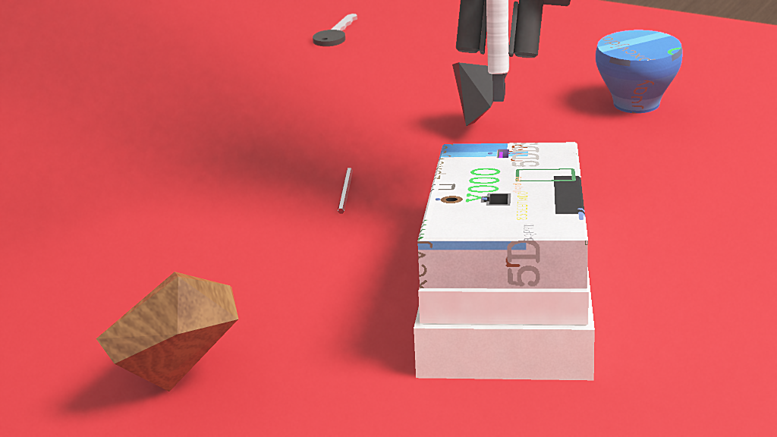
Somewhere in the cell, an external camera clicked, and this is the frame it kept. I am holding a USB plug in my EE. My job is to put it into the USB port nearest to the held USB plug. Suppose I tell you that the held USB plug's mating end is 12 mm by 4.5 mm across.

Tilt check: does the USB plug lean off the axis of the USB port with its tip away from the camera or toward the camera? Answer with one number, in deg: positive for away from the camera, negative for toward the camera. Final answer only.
0
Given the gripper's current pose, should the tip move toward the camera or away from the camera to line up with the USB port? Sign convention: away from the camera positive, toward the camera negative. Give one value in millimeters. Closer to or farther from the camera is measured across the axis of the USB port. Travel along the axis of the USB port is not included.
+2.9
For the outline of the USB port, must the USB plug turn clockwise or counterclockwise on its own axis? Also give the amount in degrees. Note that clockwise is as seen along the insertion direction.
Counterclockwise, 2°
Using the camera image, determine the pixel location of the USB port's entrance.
(502, 153)
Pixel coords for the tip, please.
(499, 98)
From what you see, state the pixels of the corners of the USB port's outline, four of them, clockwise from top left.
(497, 149), (509, 149), (508, 157), (496, 158)
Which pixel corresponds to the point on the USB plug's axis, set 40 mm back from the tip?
(497, 3)
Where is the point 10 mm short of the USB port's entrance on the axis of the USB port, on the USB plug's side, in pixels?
(502, 131)
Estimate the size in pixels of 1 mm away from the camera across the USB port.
0.7
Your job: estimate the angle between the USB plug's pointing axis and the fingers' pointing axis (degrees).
20°
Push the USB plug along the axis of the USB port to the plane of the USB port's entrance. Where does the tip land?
(500, 155)
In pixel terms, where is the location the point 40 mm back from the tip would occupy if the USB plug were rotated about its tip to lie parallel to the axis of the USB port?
(497, 3)
